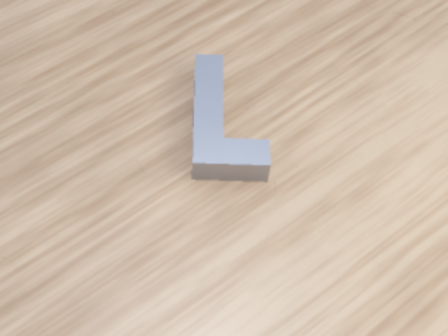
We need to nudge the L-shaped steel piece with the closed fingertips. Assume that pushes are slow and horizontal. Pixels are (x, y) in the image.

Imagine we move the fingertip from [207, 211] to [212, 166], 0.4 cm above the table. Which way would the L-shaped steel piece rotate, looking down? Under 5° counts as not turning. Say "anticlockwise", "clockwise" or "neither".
neither
